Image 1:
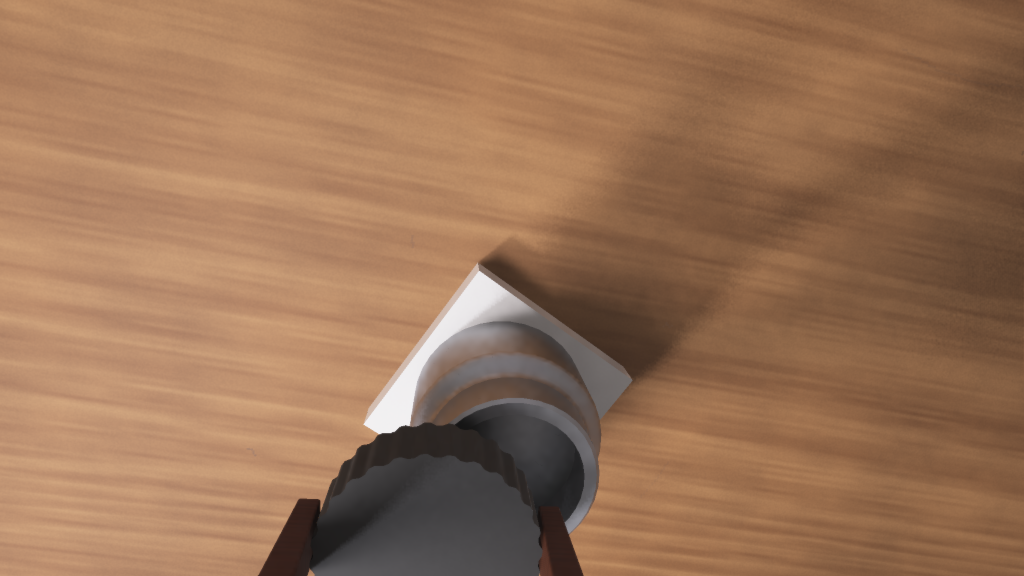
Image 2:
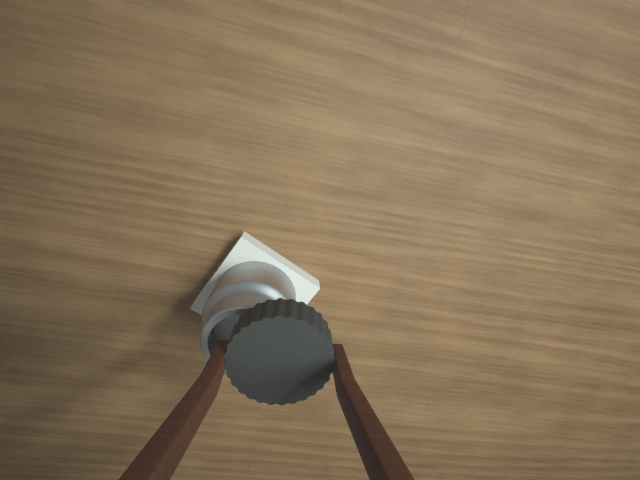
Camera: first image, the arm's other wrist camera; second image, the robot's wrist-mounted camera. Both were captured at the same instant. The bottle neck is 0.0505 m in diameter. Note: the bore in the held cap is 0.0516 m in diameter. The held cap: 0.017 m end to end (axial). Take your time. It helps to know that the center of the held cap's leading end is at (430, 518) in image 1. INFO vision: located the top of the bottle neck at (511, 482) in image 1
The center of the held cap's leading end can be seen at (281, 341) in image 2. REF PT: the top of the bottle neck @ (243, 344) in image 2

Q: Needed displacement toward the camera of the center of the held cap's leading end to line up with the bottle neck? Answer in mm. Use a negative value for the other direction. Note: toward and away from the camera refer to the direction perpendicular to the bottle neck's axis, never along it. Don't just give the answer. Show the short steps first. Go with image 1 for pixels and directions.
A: Image 1: leading end at (430, 518), bottle neck at (511, 482)
Image 2: leading end at (281, 341), bottle neck at (243, 344)
Let g be the gap along the axis, d the offset away from image 1's camera, and s the offset to the right in image 1
s ≈ -22.8 mm
In image 1 it looks 5.7 mm out along the axis: 0.53 g + 0.84 d + 0.1 s = 5.7
In image 2 it looks -5.1 mm out along the axis: 0.63 g - 0.75 d + 0.23 s = -5.1
Solving: g = 6.6 mm, d = 5.3 mm
Answer: 5.3
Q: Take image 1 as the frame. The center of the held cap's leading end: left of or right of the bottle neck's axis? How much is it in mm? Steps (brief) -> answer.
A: Leading end at (430, 518), bottle neck at (511, 482)
Gap along the axis ≈ 6.5 mm
Pushed straight on, it lands at (431, 504)
Its miss has a component of 81.5 px left
Scale that way ≈ 3.57 px/mm
Offset = 81.5 / 3.57 = 22.8 mm
Answer: Left, 22.8 mm
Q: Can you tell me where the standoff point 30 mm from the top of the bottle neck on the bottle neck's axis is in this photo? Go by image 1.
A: (522, 551)
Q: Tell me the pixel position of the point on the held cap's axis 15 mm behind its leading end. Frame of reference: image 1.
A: (428, 554)
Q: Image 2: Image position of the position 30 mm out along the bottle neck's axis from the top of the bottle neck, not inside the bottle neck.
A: (233, 384)
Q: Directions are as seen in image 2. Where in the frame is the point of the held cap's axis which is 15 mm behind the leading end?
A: (280, 360)
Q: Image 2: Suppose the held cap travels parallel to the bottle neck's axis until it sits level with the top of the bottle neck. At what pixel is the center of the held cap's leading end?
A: (282, 334)
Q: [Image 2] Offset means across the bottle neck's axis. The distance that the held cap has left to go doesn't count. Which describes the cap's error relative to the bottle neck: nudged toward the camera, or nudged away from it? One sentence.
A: It's nudged toward the camera.
